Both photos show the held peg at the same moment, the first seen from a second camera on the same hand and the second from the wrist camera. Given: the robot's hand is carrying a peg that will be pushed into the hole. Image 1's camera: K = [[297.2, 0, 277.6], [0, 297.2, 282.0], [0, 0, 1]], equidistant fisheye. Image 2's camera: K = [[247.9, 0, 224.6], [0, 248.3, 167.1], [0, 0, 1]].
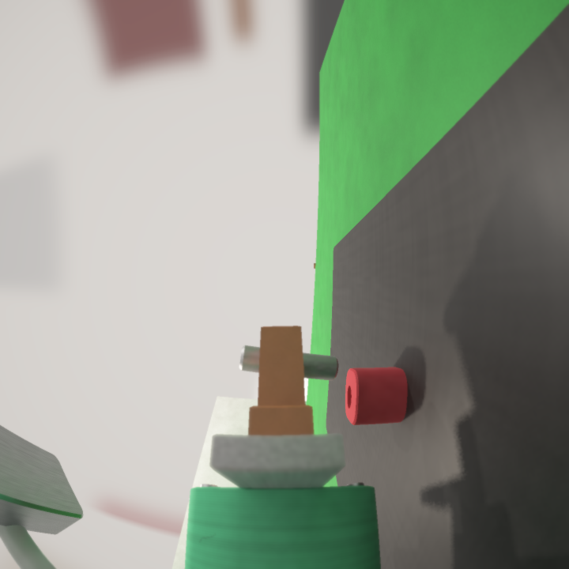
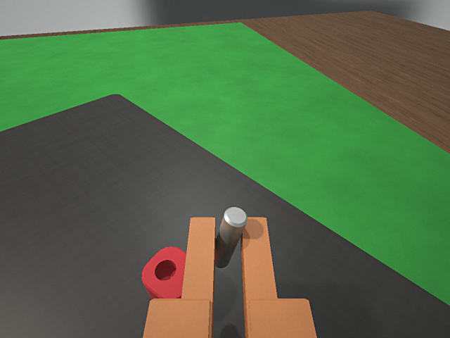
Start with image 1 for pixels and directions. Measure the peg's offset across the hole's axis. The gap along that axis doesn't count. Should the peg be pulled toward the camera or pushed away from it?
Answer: pushed
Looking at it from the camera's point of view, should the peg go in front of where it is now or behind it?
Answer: behind
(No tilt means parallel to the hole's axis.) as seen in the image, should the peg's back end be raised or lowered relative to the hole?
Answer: it should be lowered.
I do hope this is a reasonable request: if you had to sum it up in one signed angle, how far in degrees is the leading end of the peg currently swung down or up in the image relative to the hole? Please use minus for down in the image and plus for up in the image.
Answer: -4°
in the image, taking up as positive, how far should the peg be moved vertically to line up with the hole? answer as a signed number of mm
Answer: -13.4 mm
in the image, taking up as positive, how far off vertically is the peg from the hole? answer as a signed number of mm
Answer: +13.4 mm
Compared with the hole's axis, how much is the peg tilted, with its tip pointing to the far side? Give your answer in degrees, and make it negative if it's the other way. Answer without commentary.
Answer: 11
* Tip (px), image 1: (335, 368)
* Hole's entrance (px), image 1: (349, 397)
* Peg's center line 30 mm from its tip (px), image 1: (263, 360)
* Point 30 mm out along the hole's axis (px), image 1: (290, 396)
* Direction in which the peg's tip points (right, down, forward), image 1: [0.98, 0.15, 0.09]
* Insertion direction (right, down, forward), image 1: [1.00, 0.02, -0.06]
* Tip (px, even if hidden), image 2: (219, 259)
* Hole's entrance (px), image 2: (165, 269)
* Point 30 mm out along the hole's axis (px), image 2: (155, 240)
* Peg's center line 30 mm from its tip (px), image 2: (231, 227)
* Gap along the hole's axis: 11.3 mm
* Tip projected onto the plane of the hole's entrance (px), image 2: (219, 269)
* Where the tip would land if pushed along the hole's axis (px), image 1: (361, 368)
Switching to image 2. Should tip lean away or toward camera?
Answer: toward
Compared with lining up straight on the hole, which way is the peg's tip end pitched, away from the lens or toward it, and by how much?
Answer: Away from the lens, 4°
